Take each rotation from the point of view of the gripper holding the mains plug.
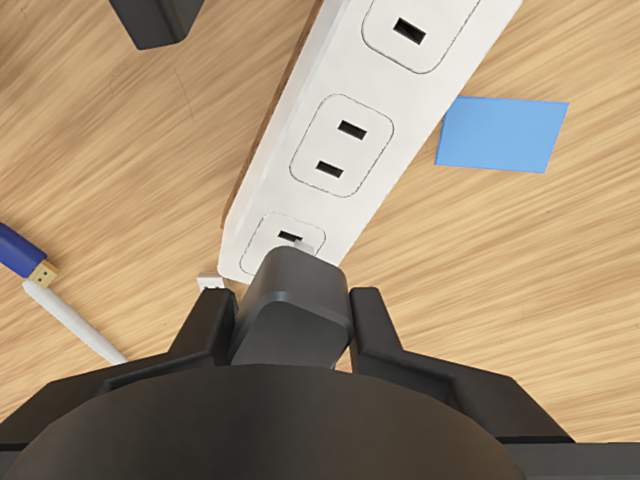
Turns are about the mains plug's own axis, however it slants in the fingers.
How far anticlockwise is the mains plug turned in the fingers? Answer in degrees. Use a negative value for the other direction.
-27.5
